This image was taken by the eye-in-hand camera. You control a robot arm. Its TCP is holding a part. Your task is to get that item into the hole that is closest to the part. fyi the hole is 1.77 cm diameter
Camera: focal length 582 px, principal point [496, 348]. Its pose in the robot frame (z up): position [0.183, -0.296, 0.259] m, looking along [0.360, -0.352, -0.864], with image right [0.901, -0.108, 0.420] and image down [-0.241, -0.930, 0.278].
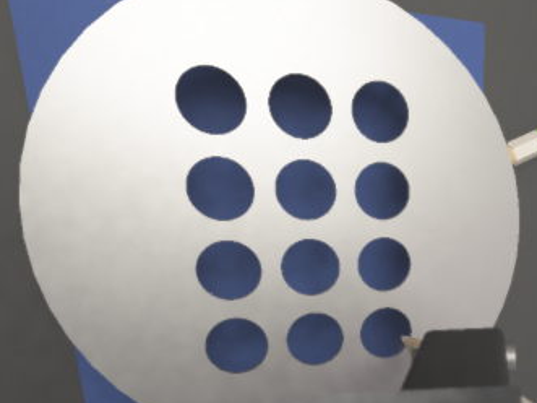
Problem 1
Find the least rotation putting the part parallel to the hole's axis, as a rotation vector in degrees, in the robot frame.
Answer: [0, -3, 0]

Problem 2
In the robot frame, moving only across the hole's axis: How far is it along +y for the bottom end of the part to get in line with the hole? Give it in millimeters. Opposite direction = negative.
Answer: 0

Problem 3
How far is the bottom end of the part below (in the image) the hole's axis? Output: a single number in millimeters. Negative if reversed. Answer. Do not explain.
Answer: 0

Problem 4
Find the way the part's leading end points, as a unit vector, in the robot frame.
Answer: [-0.05, 0.00, -1.00]

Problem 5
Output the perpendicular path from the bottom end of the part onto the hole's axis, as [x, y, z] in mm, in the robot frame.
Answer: [-3.4, 0.2, 0.0]
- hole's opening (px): [386, 333]
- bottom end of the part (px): [402, 337]
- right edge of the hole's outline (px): [411, 330]
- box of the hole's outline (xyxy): [360, 307, 411, 358]
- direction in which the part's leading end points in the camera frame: [-0.47, -0.26, 0.85]
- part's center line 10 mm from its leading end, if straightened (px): [411, 345]
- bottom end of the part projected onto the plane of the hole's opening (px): [396, 331]
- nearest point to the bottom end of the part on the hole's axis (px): [392, 338]
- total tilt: 3°
